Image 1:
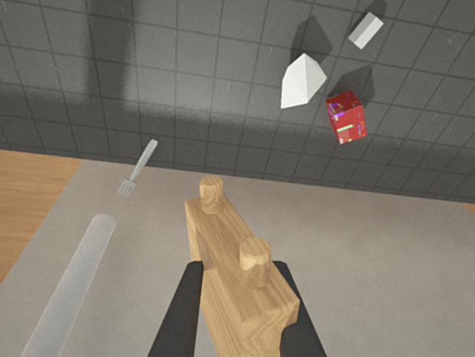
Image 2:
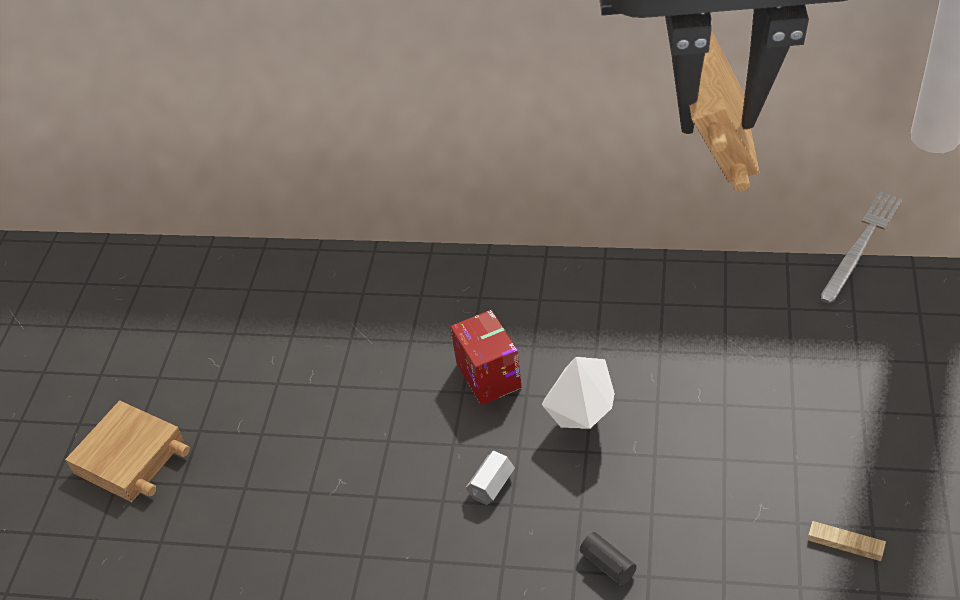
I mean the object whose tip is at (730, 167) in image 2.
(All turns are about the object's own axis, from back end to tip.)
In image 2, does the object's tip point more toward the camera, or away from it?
Toward
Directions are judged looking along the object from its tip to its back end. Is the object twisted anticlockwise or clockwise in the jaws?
Anticlockwise
